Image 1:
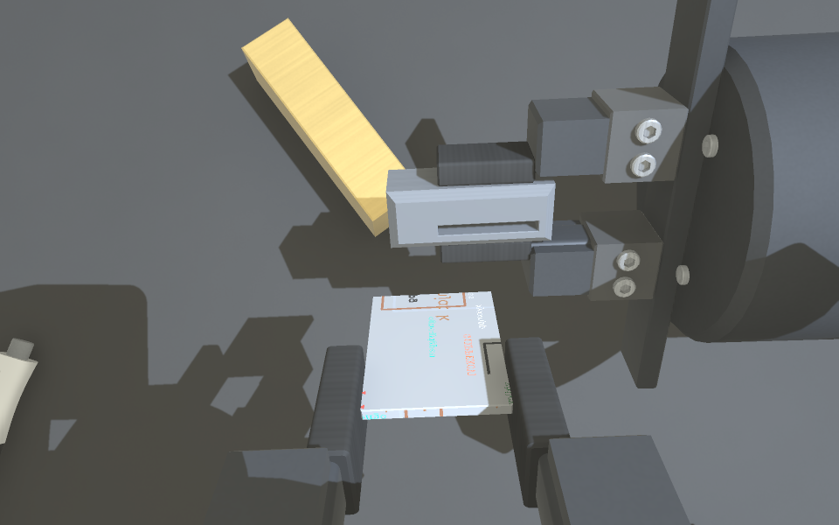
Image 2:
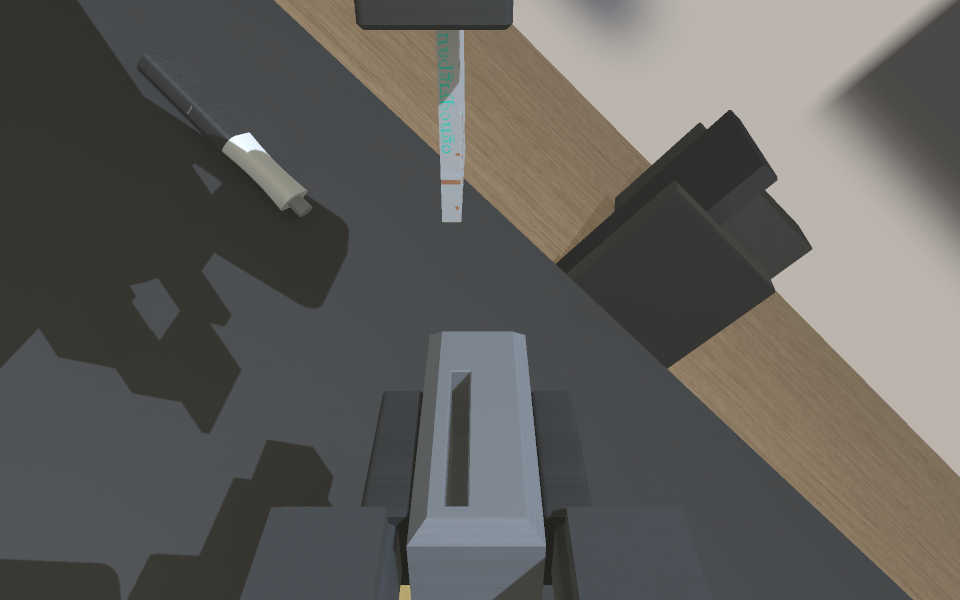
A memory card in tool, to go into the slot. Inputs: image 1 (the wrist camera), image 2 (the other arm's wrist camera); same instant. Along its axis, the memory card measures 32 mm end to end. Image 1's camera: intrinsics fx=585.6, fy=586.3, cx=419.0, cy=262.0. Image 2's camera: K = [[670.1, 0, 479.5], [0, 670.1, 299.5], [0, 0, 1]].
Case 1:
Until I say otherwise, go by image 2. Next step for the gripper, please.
Shift the memory card 14.4 mm toward the viewer. Then slide it straight in.
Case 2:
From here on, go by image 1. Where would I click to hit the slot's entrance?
(488, 228)
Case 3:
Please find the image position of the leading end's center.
(432, 297)
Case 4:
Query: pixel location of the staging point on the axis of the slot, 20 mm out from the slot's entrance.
(497, 271)
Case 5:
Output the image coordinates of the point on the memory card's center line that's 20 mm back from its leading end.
(434, 362)
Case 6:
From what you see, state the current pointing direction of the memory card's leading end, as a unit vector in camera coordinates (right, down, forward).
[0.00, -0.51, 0.86]
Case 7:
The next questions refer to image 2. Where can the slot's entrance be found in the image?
(458, 429)
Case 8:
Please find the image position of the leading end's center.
(455, 181)
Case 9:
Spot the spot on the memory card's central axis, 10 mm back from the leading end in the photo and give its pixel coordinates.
(453, 101)
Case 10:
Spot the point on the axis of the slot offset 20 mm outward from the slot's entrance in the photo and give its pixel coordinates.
(455, 299)
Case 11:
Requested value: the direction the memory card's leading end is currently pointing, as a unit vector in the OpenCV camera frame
[0.00, 0.85, 0.53]
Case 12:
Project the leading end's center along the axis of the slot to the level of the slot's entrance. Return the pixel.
(458, 361)
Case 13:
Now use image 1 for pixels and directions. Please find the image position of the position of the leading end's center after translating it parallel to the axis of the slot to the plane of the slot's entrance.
(429, 232)
